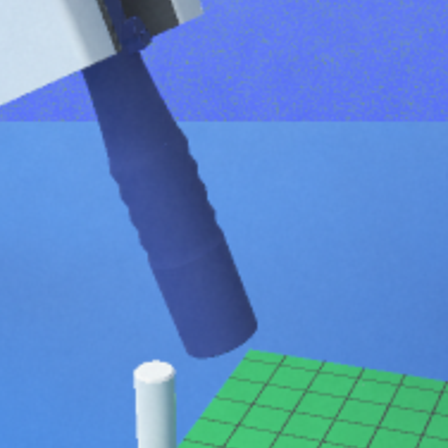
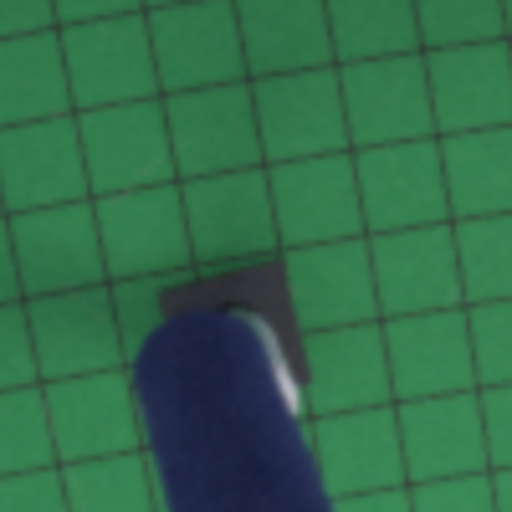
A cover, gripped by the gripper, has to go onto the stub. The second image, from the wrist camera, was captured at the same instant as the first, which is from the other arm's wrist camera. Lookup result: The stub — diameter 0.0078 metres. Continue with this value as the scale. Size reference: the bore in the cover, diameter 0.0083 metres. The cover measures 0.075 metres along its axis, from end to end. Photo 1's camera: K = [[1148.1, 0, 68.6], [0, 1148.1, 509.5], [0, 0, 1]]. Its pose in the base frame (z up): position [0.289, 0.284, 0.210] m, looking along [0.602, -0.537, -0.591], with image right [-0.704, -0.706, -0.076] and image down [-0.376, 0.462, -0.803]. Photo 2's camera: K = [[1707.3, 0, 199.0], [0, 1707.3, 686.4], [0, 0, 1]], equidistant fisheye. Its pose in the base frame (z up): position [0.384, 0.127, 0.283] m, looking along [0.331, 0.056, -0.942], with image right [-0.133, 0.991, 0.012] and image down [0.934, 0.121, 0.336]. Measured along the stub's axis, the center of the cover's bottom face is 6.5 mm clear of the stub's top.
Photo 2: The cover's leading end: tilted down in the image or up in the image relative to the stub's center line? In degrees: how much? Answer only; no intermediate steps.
Up, 18°
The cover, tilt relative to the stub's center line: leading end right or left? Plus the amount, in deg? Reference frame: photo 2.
Left, 8°
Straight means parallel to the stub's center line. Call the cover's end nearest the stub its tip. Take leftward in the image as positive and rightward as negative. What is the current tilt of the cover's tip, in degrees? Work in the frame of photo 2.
8°
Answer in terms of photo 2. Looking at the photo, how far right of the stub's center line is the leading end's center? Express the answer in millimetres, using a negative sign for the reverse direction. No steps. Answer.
-7
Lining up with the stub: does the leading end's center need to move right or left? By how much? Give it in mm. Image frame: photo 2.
Right, 7 mm
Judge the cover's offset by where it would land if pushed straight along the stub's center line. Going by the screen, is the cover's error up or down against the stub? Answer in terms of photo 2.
The error is up on the screen.
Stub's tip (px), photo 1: (154, 370)
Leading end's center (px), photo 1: (222, 338)
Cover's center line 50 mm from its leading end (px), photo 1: (119, 84)
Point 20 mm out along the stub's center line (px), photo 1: (151, 274)
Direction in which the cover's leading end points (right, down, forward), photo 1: [0.41, 0.78, 0.48]
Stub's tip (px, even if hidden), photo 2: (263, 457)
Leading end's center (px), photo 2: (200, 369)
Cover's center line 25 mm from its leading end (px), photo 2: (243, 492)
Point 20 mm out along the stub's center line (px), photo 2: (273, 498)
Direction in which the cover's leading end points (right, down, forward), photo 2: [-0.16, -0.61, 0.78]
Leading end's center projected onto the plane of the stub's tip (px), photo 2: (199, 360)
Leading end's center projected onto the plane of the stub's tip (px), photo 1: (222, 368)
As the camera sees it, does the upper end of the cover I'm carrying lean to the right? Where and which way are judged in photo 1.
No
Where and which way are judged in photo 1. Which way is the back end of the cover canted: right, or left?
It's canted left.
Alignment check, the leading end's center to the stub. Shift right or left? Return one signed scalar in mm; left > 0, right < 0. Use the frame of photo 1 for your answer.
+13
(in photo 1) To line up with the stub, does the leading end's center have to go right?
No
